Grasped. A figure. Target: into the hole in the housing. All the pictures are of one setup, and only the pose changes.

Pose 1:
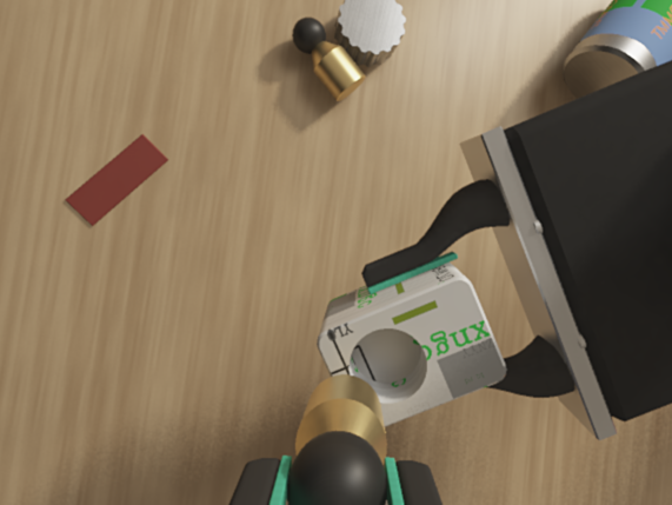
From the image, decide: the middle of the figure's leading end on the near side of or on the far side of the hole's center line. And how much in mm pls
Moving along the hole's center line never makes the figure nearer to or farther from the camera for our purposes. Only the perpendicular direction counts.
11.4 mm to the far side
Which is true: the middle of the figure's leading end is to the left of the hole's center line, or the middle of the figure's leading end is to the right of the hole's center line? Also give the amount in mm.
11.3 mm left
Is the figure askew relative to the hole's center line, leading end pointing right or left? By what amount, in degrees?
1° left
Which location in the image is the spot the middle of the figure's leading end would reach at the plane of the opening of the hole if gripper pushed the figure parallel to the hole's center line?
(344, 408)
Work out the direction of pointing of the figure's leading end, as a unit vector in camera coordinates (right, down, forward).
[0.01, 0.09, 1.00]

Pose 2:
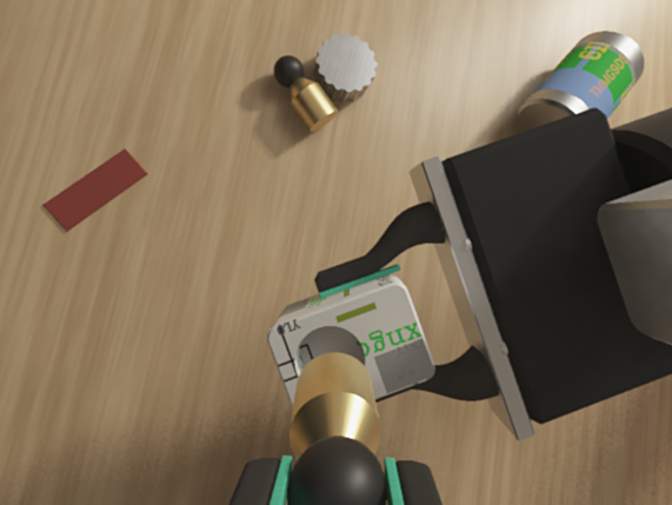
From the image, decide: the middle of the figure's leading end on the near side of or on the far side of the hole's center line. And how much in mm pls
2.4 mm to the far side
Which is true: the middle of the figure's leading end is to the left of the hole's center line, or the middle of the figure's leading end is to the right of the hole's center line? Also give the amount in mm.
1.7 mm right
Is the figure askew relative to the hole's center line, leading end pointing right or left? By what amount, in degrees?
3° left
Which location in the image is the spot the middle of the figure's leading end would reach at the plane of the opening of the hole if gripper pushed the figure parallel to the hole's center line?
(335, 369)
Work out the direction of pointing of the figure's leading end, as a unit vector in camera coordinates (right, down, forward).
[-0.07, -0.12, 0.99]
